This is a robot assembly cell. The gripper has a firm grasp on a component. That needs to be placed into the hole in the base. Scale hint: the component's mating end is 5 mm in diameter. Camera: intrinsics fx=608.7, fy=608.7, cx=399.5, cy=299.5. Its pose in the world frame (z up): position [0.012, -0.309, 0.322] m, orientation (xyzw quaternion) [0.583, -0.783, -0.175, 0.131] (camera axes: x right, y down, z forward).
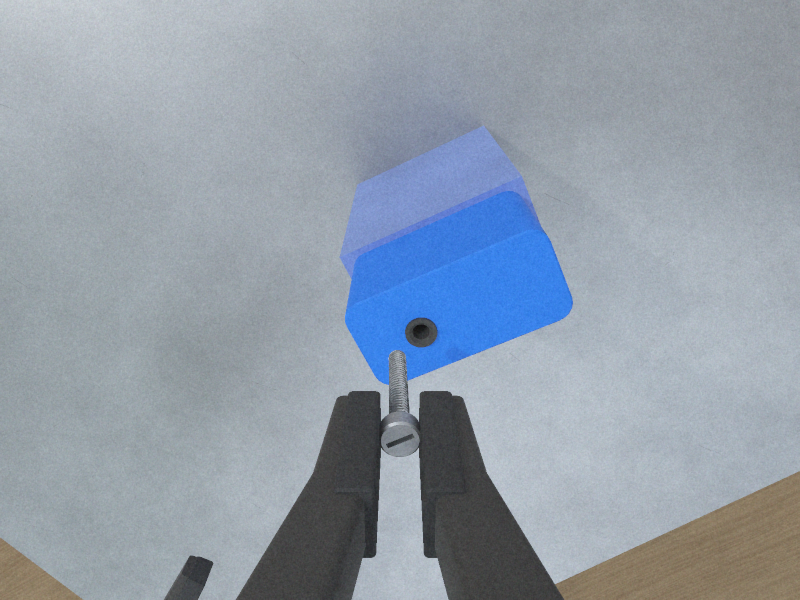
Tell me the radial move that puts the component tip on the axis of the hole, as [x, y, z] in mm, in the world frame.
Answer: [-6.5, -5.8, 0.0]
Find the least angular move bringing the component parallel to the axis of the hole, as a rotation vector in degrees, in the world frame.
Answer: [-2, -2, 0]
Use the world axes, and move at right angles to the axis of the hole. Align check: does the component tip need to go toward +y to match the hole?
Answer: no
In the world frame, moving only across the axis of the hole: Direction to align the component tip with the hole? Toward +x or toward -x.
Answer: -x
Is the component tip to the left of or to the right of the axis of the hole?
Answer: left
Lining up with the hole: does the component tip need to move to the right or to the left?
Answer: right
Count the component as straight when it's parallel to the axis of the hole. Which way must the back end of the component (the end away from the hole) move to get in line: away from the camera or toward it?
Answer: Away from the camera
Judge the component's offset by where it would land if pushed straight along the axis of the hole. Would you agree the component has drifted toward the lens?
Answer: Yes
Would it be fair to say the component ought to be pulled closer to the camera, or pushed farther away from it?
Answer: pushed
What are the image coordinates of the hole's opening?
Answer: (421, 333)
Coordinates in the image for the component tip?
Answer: (397, 357)
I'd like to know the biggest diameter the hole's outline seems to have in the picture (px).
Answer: 17
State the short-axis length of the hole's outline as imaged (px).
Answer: 15
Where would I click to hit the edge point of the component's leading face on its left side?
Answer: (388, 357)
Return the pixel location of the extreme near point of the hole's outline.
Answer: (421, 325)
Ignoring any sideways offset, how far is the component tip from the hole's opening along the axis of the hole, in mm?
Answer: 22.4 mm
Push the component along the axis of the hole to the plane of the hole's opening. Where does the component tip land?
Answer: (397, 320)
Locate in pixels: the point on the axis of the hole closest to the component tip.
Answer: (423, 371)
